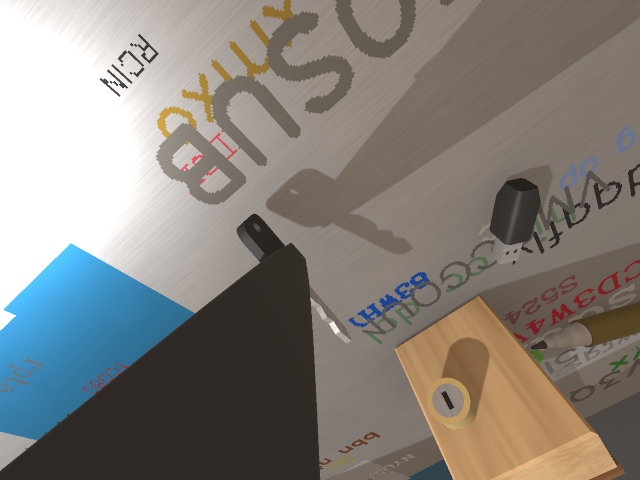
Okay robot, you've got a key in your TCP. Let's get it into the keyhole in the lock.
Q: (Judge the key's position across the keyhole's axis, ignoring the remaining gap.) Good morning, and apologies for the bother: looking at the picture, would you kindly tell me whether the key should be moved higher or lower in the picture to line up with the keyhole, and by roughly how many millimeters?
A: Lower, by 5.3 mm

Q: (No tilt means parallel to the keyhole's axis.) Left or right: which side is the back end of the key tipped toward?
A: Left

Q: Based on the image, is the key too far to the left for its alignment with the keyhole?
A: Yes

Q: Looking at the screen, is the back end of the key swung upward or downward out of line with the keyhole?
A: upward

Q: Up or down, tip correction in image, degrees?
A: Up 21°
